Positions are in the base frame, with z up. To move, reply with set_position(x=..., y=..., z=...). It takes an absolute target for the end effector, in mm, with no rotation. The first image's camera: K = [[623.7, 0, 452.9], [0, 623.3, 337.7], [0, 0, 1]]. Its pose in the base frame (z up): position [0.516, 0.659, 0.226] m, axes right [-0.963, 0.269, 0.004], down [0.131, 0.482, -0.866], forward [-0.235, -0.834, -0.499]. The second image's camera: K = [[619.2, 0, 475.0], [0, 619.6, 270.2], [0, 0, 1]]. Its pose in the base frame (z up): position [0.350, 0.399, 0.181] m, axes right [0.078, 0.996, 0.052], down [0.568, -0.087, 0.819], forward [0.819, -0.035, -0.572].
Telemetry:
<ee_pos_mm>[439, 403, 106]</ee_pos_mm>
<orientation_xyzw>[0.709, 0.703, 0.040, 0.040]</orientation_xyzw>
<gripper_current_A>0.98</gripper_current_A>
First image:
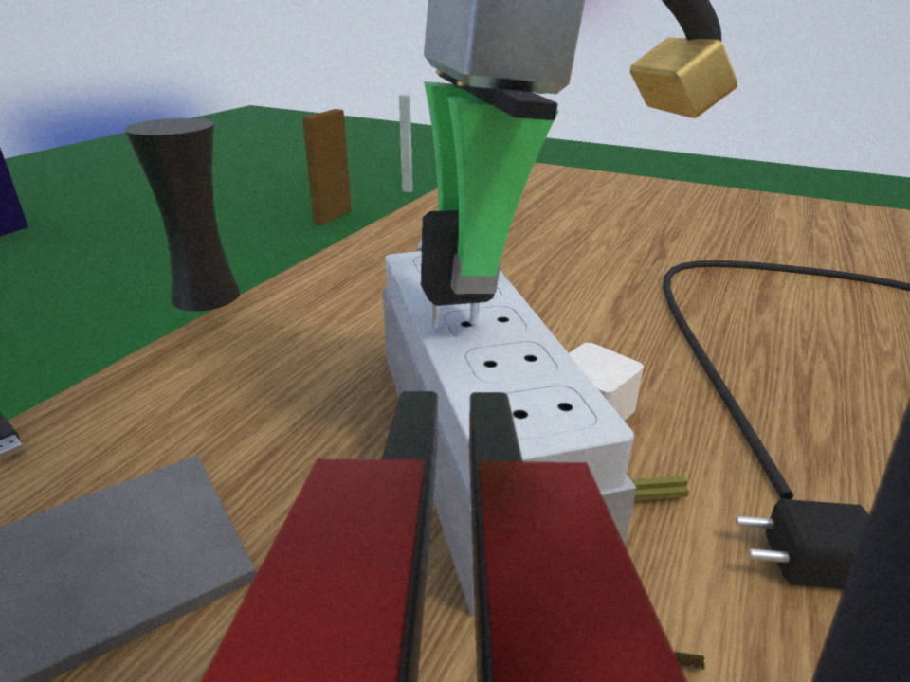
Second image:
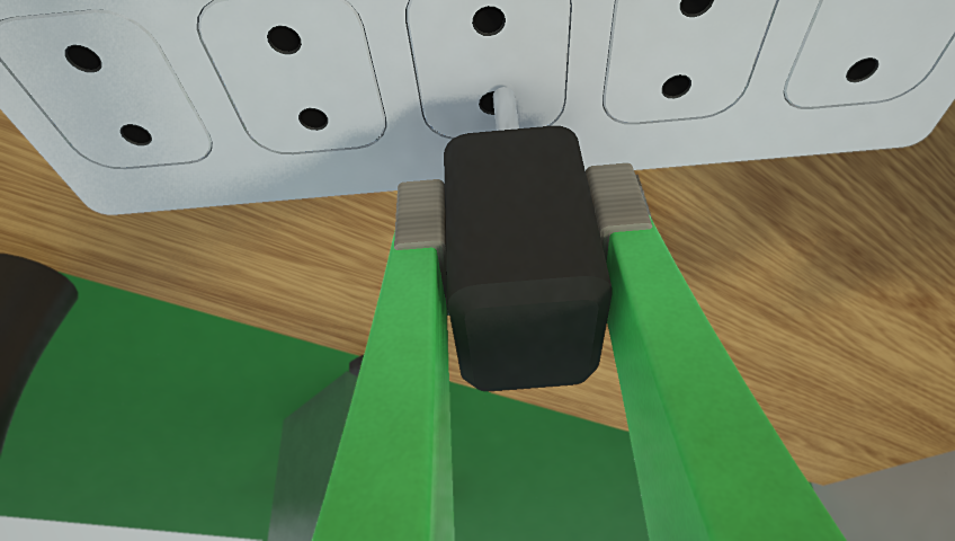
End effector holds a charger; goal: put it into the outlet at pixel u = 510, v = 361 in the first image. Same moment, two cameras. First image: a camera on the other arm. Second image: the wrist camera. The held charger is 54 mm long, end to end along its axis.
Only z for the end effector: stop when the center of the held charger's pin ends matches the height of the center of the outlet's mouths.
set_position(x=439, y=403, z=104)
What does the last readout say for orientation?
[0.709, 0.703, 0.040, 0.040]
